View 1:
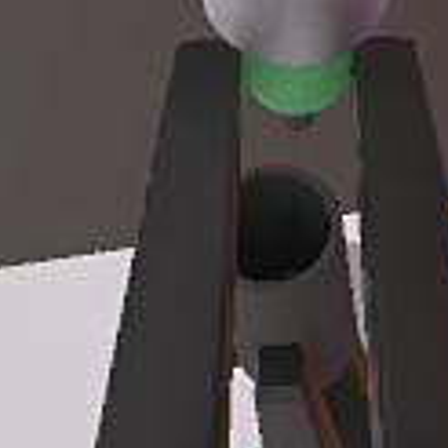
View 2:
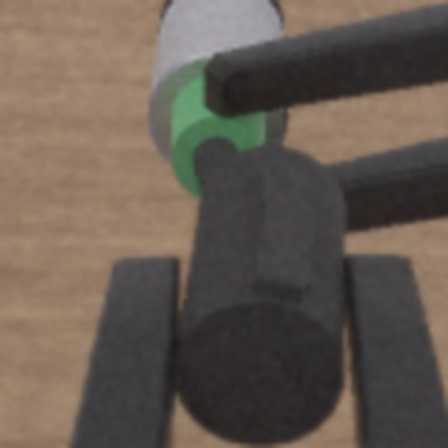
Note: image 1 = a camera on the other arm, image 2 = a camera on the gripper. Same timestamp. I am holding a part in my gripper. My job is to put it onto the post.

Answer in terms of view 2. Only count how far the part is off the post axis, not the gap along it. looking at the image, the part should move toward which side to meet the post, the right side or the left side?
the left side

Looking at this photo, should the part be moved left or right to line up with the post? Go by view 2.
It should be moved left.

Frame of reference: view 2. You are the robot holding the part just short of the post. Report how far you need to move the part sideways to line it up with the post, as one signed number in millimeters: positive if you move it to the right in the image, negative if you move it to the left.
-6.8 mm

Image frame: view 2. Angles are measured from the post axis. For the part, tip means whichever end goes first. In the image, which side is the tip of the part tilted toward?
Right

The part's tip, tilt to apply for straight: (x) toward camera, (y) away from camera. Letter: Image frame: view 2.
y

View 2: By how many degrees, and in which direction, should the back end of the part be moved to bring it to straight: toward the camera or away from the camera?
4°, toward the camera

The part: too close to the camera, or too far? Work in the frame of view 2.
Too close

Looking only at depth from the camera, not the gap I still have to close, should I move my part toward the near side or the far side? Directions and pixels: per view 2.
Toward the far side.

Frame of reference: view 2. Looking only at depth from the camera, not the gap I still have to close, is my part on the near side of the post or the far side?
It's on the near side.
